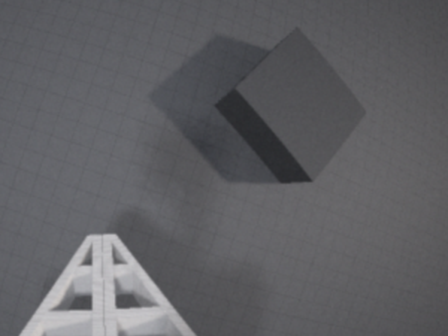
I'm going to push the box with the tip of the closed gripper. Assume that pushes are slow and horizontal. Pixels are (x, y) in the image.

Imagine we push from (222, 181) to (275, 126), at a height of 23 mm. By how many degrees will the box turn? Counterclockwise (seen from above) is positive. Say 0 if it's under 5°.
0
